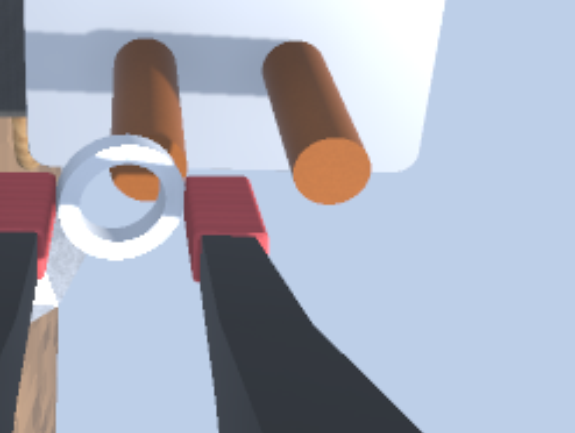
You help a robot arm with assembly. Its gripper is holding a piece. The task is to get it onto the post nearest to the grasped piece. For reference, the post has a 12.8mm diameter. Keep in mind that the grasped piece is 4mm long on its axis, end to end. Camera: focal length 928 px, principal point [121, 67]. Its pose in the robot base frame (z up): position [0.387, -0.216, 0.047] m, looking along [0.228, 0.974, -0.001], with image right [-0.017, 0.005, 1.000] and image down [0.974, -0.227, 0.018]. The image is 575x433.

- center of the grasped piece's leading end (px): [117, 190]
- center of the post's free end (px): [148, 168]
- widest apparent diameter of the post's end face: 77 px
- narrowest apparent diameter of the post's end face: 66 px
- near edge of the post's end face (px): [148, 134]
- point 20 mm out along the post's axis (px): [151, 240]
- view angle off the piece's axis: 31°
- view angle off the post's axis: 31°
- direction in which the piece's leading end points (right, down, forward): [-0.21, -0.36, 0.91]
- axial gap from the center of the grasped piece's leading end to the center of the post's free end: 10.1 mm
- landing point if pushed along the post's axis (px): [118, 157]
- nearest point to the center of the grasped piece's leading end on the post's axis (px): [149, 202]

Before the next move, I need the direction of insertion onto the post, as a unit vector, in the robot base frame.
[-0.20, 0.98, 0.00]

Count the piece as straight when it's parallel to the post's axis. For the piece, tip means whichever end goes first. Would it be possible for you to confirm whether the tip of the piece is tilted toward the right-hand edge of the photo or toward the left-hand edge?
It is tilted toward the left-hand edge.

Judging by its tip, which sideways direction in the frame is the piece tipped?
Left

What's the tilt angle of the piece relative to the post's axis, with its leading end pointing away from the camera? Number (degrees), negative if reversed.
+3

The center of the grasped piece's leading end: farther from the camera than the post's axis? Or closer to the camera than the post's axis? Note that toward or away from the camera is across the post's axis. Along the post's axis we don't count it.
closer

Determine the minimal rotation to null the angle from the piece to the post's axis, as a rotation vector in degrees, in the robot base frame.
[12, 3, 3]

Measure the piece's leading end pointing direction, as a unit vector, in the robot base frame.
[-0.15, 0.97, -0.21]

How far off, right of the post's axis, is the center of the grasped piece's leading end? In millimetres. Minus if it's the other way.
-4.9

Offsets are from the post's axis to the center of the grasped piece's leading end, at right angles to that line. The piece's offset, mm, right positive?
-4.9 mm

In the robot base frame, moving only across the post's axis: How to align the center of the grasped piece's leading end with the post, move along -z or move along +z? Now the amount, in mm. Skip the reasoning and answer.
+z, 5.0 mm
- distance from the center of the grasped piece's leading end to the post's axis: 5.4 mm
